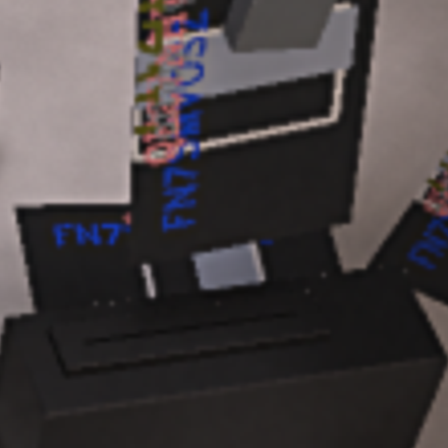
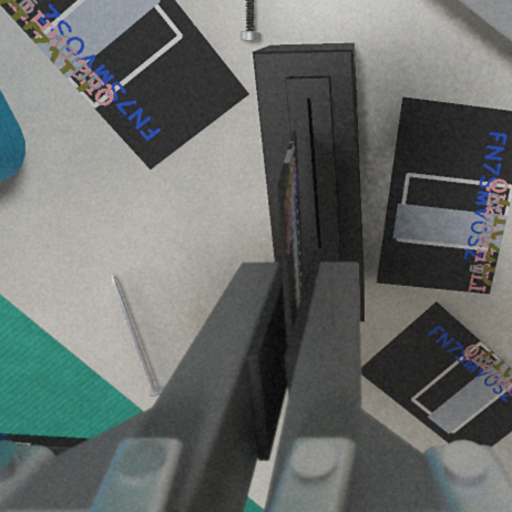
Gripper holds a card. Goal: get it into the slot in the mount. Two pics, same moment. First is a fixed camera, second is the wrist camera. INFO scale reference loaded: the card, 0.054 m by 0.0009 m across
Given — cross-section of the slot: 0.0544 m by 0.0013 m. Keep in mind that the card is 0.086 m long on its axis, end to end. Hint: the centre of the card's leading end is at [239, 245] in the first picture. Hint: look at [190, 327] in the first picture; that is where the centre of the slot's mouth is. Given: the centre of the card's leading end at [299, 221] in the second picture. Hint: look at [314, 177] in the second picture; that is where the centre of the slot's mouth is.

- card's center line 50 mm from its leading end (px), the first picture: [253, 71]
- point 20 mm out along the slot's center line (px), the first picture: [207, 269]
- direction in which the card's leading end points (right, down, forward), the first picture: [0.07, 0.64, 0.76]
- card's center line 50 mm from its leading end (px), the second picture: [296, 279]
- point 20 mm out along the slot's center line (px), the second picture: [309, 195]
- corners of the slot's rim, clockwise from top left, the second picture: [307, 101], [311, 101], [321, 245], [317, 245]
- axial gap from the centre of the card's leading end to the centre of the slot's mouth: 30 mm
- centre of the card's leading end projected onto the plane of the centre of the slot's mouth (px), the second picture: [308, 190]
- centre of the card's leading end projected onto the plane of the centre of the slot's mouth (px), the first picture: [213, 332]

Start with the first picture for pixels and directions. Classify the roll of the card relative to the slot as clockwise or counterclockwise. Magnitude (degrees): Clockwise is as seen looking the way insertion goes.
clockwise, 1 deg

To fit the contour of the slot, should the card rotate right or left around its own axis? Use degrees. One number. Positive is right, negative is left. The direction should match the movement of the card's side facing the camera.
1

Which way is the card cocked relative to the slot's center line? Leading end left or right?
right

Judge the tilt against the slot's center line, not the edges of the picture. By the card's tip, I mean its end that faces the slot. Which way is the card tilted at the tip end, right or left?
Right

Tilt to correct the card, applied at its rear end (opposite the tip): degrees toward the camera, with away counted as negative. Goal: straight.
2°

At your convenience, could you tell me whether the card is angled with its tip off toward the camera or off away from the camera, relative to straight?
Toward

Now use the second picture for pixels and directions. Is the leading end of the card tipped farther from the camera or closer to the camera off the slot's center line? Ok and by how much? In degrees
farther, 8 deg

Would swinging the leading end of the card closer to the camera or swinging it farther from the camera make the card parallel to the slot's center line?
closer
